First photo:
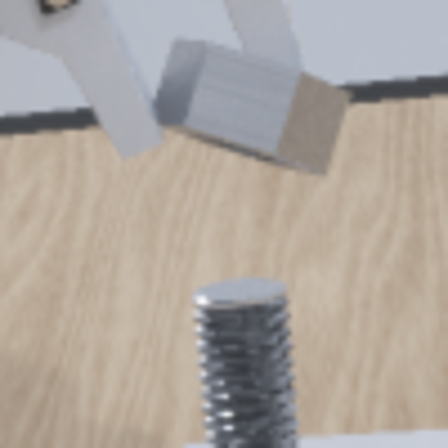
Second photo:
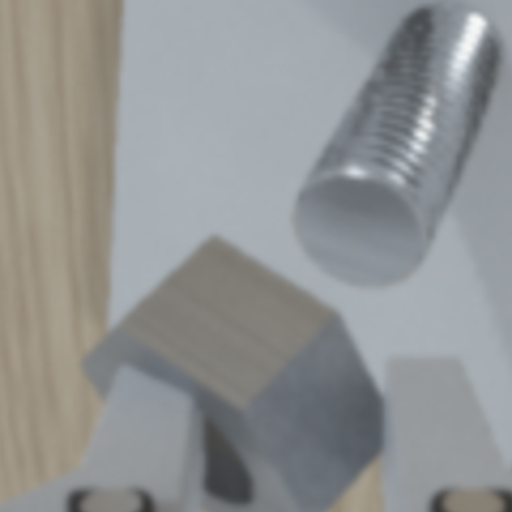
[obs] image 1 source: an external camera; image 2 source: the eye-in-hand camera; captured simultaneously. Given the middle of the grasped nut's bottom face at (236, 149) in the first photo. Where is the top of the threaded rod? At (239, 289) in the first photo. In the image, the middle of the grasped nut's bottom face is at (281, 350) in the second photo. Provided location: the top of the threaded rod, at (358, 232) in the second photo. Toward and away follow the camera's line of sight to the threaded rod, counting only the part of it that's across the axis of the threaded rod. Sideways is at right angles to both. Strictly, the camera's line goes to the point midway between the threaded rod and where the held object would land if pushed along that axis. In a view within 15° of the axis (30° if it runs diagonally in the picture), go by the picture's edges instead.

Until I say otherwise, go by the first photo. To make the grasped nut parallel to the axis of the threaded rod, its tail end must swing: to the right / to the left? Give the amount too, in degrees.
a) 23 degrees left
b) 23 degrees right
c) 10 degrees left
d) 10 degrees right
a

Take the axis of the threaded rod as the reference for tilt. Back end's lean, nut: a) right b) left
a

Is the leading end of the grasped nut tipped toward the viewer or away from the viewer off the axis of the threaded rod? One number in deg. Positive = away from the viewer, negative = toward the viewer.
-14

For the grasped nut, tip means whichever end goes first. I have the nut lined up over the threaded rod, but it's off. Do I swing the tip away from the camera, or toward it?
Away from the camera.
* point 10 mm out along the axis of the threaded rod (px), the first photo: (233, 227)
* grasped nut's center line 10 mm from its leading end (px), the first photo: (255, 87)
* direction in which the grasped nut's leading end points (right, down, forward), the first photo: [-0.30, 0.94, 0.12]
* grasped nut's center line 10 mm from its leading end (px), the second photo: (214, 418)
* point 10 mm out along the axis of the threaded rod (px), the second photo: (332, 282)
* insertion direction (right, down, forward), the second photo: [0.30, -0.63, 0.72]
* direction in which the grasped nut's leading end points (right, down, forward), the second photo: [0.64, -0.66, 0.39]
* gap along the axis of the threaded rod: 22.5 mm
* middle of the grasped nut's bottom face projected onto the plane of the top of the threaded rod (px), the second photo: (345, 229)
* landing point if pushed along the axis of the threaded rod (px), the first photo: (248, 288)

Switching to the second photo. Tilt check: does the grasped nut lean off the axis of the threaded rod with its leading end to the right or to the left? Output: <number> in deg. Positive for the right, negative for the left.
16
